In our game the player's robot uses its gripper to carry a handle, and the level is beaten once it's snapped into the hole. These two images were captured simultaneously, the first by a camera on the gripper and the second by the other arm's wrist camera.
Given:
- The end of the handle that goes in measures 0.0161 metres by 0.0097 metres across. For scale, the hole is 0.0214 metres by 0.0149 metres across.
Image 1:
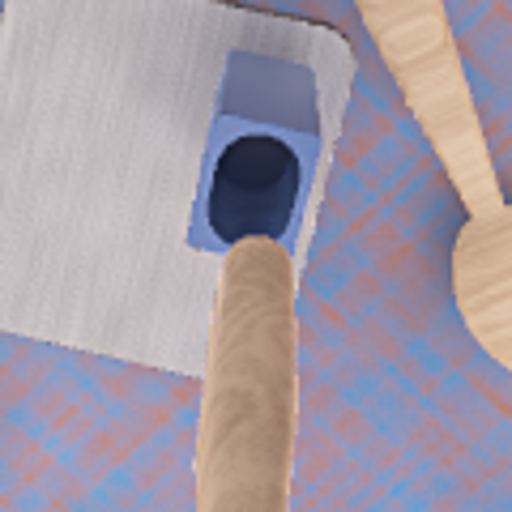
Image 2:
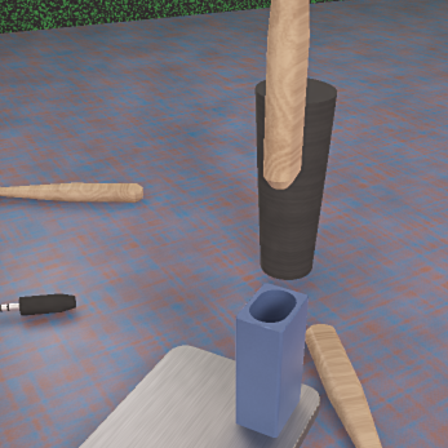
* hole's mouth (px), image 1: (253, 192)
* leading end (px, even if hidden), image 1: (252, 280)
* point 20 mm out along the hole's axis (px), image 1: (251, 229)
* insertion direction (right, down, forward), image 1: [0.09, -0.26, 0.96]
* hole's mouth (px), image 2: (273, 305)
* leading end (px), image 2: (281, 183)
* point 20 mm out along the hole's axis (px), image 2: (275, 260)
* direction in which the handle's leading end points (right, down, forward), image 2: [-0.05, 0.82, 0.57]
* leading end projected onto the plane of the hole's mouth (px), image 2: (276, 302)
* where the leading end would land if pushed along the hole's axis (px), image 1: (257, 178)

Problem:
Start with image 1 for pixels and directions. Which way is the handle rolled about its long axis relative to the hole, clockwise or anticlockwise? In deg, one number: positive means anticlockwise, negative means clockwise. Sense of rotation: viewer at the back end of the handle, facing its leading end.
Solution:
0

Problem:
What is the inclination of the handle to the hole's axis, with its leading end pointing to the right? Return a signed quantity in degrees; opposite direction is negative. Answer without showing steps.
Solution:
0

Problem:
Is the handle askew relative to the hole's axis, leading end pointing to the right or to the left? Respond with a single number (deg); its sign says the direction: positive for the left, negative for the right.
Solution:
0

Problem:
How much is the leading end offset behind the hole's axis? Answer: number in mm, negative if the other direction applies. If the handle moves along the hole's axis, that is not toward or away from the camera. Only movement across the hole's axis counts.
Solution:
-2
